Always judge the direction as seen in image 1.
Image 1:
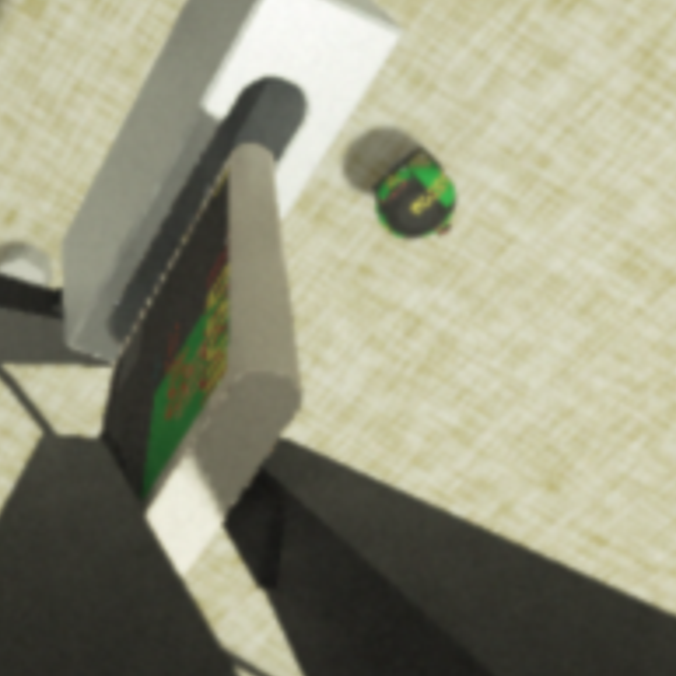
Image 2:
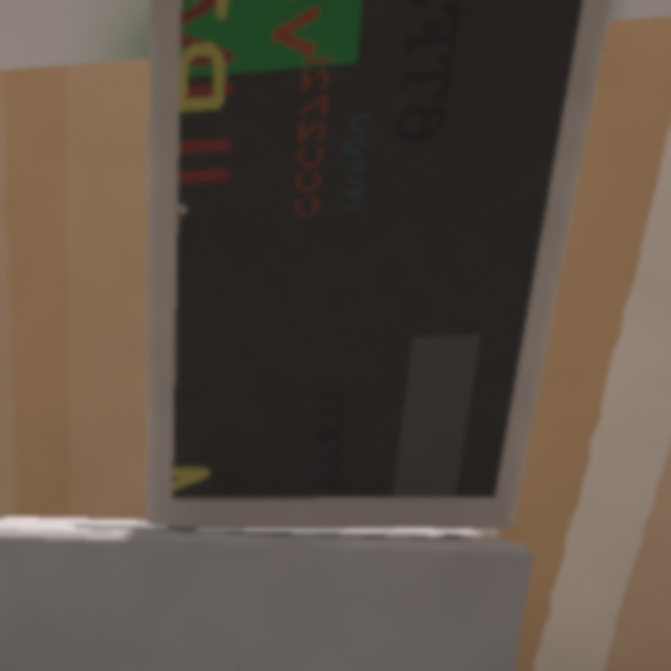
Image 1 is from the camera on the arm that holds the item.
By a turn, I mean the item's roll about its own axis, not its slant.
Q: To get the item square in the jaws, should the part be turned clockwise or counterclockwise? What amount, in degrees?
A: 21 deg counterclockwise

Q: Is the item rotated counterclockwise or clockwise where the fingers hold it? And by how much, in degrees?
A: 21 deg clockwise
